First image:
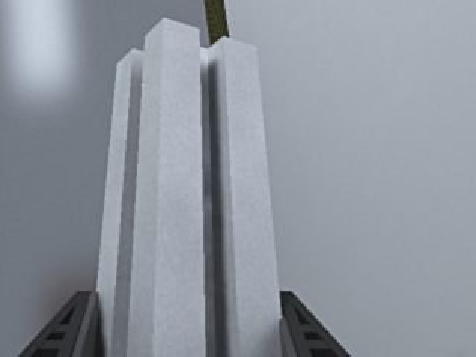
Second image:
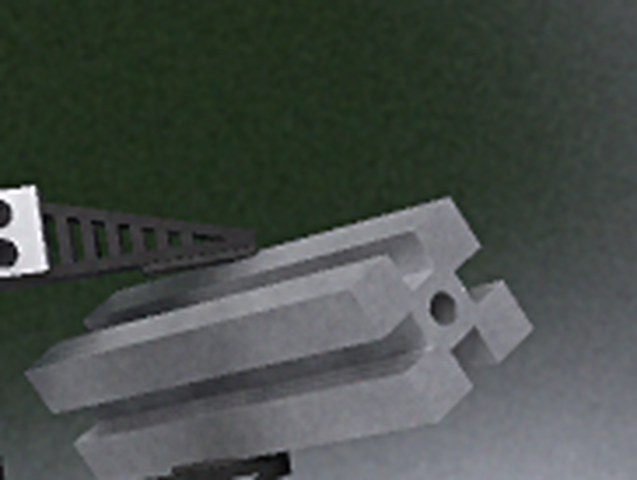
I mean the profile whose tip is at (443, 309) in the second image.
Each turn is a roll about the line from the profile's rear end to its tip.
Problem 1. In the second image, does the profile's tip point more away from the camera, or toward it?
Toward

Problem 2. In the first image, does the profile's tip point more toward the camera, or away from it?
Away

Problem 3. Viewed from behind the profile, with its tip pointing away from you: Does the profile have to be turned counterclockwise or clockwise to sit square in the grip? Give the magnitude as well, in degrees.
30° counterclockwise
